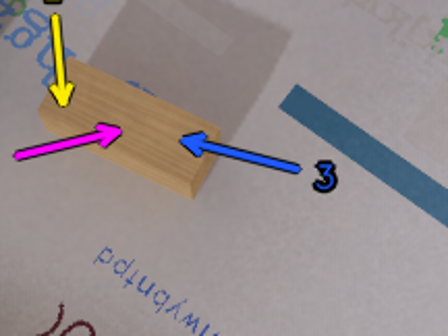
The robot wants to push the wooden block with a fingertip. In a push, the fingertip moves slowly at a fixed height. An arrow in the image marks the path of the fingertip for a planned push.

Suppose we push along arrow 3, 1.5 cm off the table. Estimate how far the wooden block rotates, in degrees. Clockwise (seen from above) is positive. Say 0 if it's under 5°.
0
